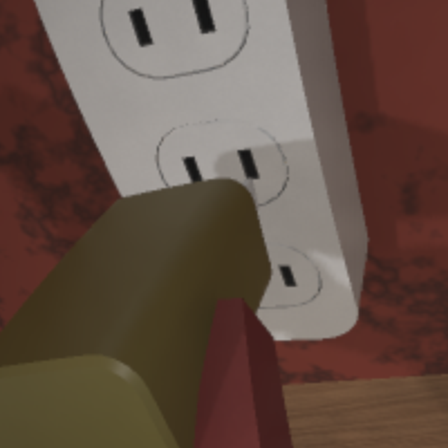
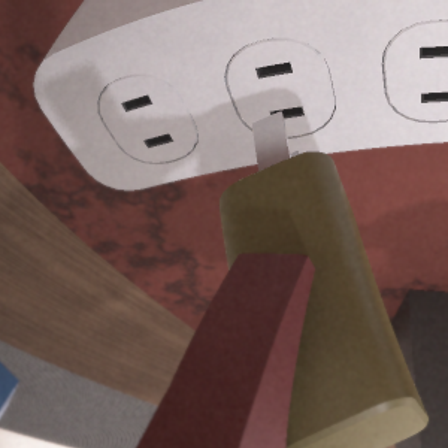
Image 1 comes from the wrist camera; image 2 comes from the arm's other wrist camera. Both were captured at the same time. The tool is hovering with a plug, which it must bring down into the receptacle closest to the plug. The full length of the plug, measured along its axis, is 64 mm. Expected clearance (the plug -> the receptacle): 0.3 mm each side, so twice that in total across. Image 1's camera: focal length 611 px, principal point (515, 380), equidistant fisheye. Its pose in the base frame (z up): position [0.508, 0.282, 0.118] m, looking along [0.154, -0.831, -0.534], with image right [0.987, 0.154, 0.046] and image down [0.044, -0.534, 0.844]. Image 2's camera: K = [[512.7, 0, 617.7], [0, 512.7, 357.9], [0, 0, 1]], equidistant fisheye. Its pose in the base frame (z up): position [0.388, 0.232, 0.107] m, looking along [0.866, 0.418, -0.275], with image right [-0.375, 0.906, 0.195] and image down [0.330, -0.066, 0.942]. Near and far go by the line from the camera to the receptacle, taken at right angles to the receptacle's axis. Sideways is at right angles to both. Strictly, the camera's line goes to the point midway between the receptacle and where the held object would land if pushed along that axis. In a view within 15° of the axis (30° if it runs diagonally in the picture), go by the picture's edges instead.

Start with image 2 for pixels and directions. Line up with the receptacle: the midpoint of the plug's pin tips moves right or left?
Left

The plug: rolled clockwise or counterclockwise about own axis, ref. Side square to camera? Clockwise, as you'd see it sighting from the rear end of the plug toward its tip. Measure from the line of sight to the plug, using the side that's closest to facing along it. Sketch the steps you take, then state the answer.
Across its tip, its midline runs from (262, 144) to (290, 132)
Square to the camera, that would run from (262, 142) to (291, 134)
So it's rolled about 10° counterclockwise
Final answer: Counterclockwise

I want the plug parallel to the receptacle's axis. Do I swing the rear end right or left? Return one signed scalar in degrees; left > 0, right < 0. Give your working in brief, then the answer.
Tip at (276, 138)
50 mm back along its center line: (332, 361)
If it were straight, that would be at (247, 380)
The difference has a component of 82.8 px right
At about 5.91 px/mm, that's 82.8 / 5.91 = 14.0 mm
Its rear end leans asin(14.0 / 50) = 16° that way, so its tip points left
Final answer: 16

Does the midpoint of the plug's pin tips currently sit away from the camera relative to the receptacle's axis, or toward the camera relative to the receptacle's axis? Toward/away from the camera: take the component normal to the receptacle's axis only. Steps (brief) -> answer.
Image 2: tip at (276, 138), receptacle at (280, 92)
Image 1: tip at (222, 197), receptacle at (220, 167)
Let g be the gap along the axis, d the offset away from image 2's camera, and s the offset to the right in image 2
s ≈ 1.6 mm
In image 2 it looks 9.2 mm out along the axis: 0.68 g + 0.73 d - 0.01 s = 9.2
In image 1 it looks 2.8 mm across the axis (right is positive): 0.98 d - 0.2 s = 2.8
Solving: g = 10.1 mm, d = 3.2 mm
Final answer: Away
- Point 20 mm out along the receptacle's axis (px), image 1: (191, 236)
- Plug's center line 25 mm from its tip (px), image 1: (176, 263)
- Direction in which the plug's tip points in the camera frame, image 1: [-0.09, -0.65, 0.75]
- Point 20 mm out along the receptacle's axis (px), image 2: (262, 164)
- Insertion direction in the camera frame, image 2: [-0.20, -0.94, 0.27]
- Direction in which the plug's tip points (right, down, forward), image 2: [-0.45, -0.88, 0.14]
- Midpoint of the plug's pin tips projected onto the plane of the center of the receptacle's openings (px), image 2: (284, 104)
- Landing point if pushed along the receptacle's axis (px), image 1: (236, 165)
